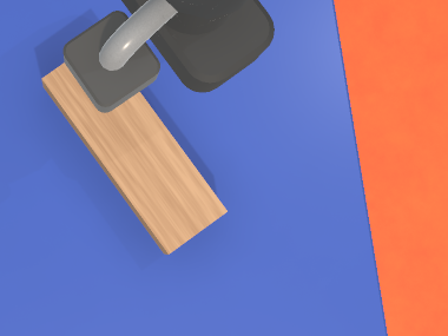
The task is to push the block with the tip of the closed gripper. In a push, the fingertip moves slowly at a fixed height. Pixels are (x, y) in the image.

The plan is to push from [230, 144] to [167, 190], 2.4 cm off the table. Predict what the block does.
It slides, and turns clockwise by about 15° (seen from above).
